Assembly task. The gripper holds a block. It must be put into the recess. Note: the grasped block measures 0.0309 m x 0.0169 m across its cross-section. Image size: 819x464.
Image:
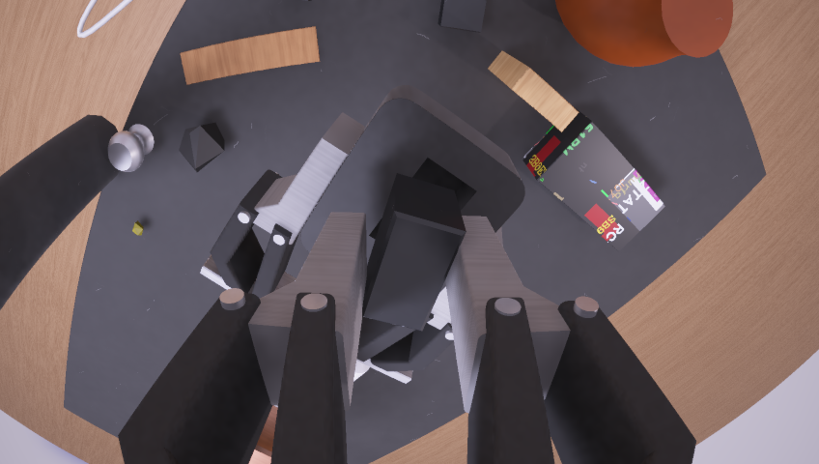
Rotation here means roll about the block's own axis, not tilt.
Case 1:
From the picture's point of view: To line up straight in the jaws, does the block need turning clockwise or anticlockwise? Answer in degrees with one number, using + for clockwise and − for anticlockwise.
-15.8

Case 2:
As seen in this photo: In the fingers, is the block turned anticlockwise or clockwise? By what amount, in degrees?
15.8 degrees clockwise

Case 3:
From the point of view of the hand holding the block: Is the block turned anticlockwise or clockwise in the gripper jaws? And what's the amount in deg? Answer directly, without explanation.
15.8 degrees clockwise
